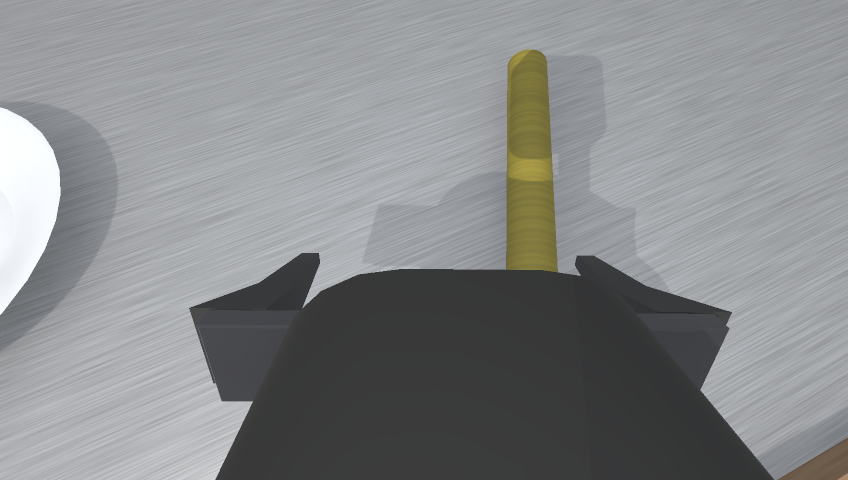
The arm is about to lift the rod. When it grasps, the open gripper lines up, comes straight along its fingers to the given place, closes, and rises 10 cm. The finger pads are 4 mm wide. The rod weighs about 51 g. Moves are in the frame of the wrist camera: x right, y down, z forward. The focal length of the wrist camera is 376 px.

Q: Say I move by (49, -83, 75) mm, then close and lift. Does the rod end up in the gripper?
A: Yes.

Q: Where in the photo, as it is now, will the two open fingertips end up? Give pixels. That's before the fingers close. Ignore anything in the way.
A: (448, 99) and (610, 101)

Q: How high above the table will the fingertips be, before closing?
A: 15 mm

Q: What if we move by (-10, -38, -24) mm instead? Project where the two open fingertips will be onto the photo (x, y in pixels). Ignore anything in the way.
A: (260, 126) and (574, 130)
